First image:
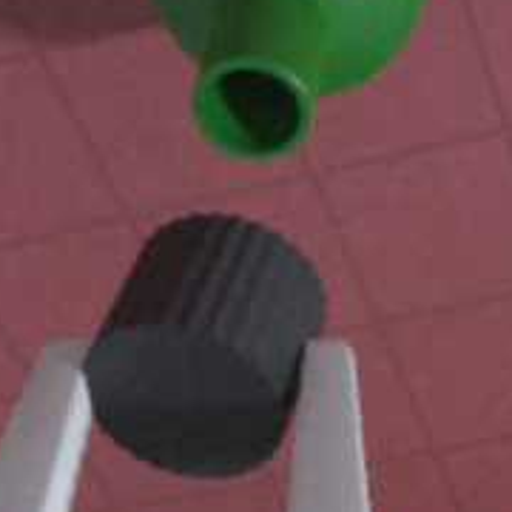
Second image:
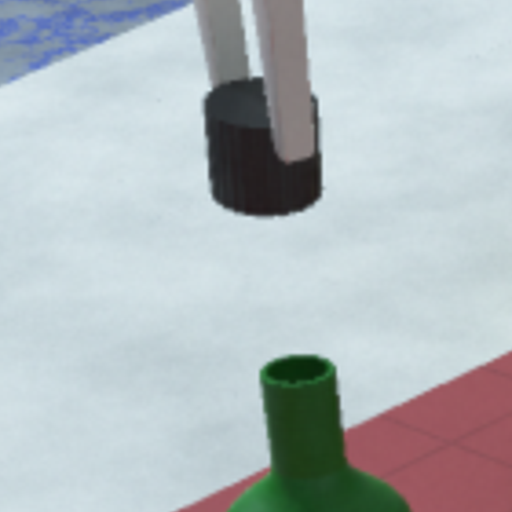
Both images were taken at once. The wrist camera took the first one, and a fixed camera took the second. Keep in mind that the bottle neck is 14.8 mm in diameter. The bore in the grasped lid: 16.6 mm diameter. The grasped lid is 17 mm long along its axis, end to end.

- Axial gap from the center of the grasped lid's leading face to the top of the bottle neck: 35 mm
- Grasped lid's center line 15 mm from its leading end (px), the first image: [189, 388]
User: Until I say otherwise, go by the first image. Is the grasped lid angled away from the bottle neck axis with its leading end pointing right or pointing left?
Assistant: Right
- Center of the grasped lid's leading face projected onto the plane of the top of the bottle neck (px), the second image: [289, 365]
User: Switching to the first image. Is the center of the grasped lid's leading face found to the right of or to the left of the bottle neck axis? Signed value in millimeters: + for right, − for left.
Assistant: 3
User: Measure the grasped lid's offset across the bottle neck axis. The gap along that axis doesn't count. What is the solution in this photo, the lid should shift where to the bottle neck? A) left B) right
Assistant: A
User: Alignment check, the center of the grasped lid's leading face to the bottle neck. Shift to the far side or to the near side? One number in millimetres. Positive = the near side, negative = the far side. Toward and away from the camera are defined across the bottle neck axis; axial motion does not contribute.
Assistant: -1
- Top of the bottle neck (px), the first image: [251, 111]
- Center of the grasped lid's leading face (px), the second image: [266, 191]
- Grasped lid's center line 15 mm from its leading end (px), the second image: [261, 114]
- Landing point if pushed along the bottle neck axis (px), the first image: [274, 109]
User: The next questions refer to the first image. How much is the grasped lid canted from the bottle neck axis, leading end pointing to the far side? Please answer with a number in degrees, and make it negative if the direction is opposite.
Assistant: -2
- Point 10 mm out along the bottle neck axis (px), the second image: [291, 320]
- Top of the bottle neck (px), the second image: [297, 369]
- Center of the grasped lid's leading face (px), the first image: [231, 291]
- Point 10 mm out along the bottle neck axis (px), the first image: [239, 158]
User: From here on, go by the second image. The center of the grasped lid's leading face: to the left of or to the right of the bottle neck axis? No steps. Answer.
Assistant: Left
